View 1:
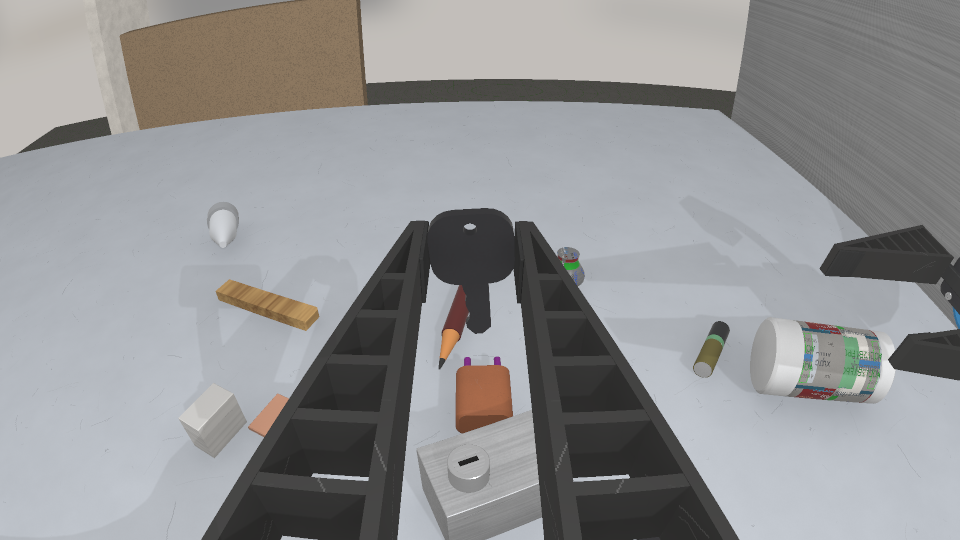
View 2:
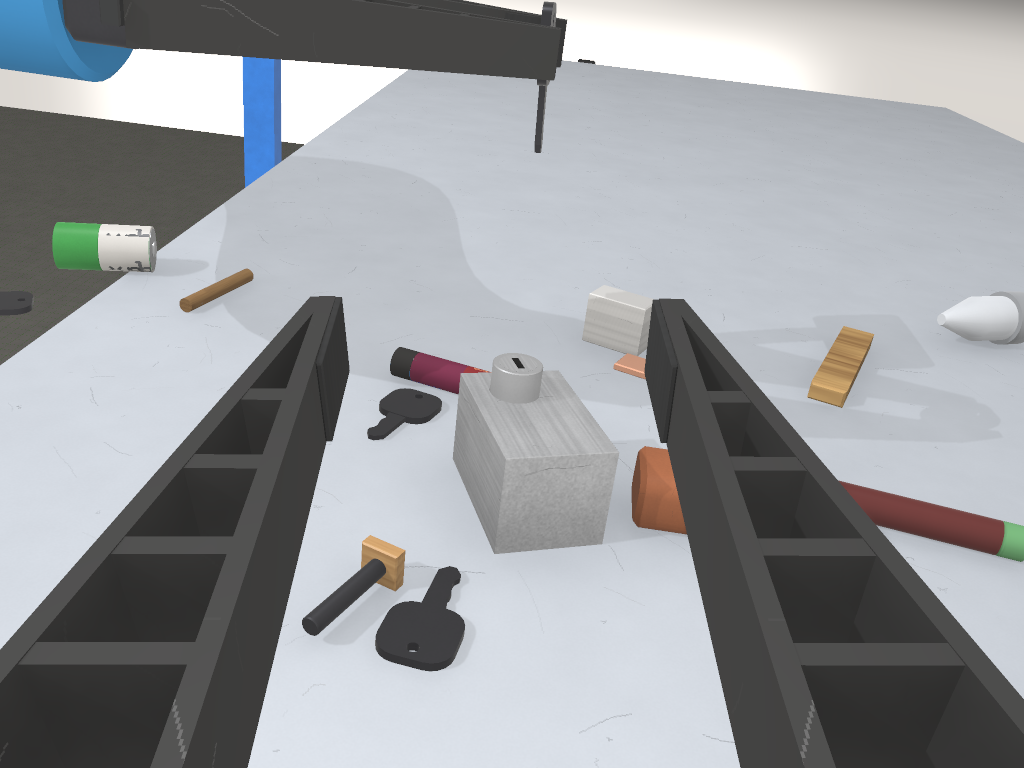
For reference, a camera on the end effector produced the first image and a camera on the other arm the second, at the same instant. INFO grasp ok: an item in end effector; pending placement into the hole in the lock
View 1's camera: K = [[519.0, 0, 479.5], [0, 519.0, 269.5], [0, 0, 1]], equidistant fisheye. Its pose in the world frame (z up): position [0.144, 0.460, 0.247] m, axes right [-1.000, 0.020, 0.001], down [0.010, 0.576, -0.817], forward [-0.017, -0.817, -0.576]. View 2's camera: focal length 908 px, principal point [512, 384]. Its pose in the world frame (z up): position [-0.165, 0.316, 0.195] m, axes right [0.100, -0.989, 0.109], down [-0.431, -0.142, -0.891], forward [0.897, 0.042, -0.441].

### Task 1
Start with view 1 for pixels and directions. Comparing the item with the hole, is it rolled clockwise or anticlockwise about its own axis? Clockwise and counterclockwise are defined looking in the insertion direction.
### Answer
clockwise
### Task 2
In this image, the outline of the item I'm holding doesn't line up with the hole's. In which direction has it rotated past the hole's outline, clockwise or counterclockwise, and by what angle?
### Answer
Clockwise, 22.9°.
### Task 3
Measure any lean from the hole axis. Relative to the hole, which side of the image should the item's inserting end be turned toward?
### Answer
Left
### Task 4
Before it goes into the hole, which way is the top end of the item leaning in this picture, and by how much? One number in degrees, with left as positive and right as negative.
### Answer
3.5°
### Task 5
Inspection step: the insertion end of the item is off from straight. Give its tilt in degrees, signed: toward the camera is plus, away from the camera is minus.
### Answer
-2.4°
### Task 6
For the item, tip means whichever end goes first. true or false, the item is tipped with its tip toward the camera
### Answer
false
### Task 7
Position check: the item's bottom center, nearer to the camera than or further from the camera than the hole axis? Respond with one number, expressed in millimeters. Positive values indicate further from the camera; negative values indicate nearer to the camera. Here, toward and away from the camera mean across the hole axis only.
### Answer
-2.0
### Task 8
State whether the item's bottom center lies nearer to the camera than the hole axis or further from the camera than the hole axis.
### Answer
nearer
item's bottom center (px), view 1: [478, 331]
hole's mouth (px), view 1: [468, 461]
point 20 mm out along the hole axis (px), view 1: [467, 434]
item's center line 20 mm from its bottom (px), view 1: [474, 285]
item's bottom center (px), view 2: [537, 152]
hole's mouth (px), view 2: [518, 363]
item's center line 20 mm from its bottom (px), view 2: [543, 89]
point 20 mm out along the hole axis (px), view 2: [524, 314]
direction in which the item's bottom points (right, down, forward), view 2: [-0.07, 0.92, 0.38]
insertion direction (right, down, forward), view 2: [-0.11, 0.89, 0.44]
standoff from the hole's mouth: 79.9 mm
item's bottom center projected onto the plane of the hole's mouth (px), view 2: [511, 367]
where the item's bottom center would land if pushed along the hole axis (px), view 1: [478, 464]
